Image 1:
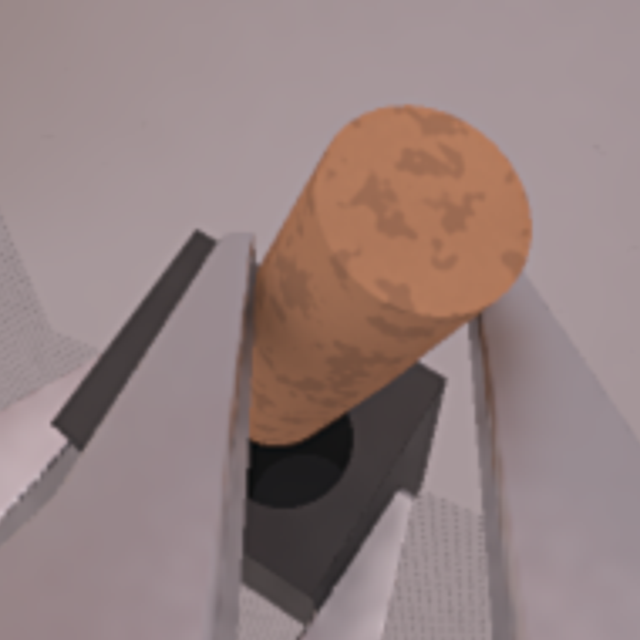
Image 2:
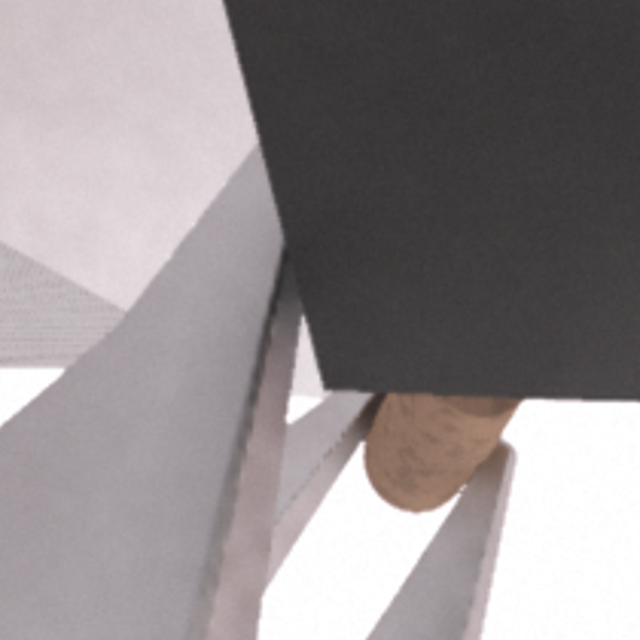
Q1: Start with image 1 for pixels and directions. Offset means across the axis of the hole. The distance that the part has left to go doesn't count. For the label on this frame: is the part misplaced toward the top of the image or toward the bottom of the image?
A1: Top
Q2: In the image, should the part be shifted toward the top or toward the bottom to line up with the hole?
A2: Toward the bottom
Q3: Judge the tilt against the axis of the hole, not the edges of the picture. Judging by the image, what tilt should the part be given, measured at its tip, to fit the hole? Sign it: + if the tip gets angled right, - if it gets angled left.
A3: 18°
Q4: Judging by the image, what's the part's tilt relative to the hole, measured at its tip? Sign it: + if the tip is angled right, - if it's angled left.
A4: -18°
